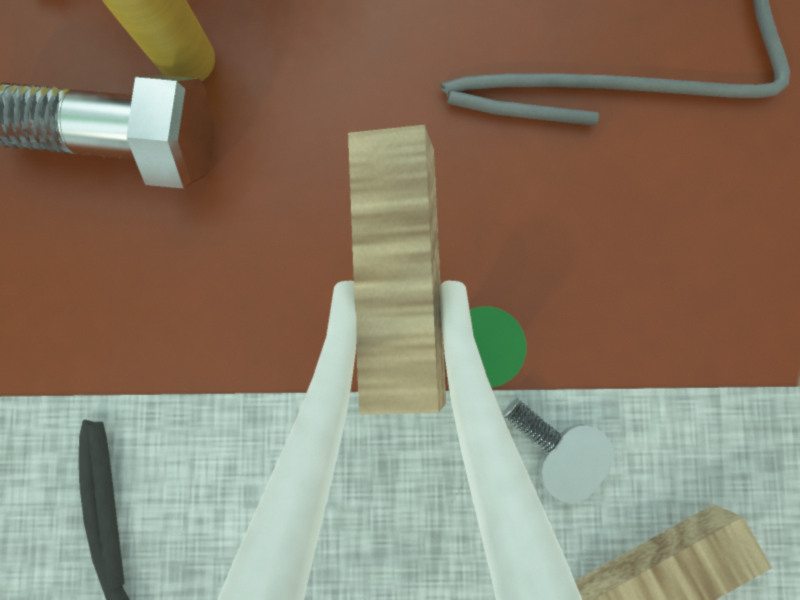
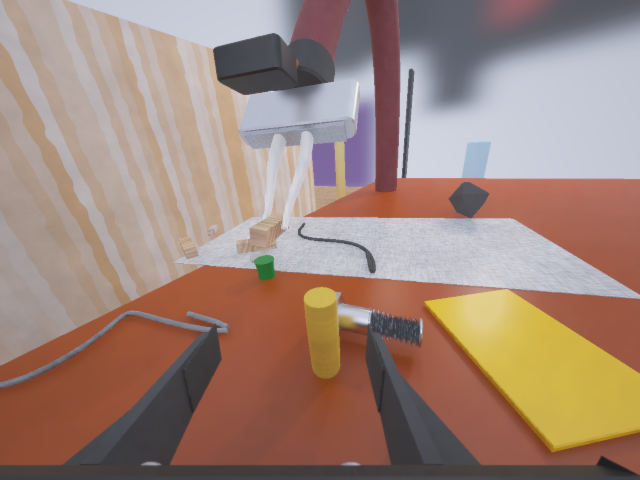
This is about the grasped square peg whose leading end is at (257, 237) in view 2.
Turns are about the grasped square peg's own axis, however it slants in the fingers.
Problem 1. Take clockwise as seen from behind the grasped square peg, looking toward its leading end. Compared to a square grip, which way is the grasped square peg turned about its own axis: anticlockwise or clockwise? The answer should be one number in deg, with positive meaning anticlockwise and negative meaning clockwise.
+10.1
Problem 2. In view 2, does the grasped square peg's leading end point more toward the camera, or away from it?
toward
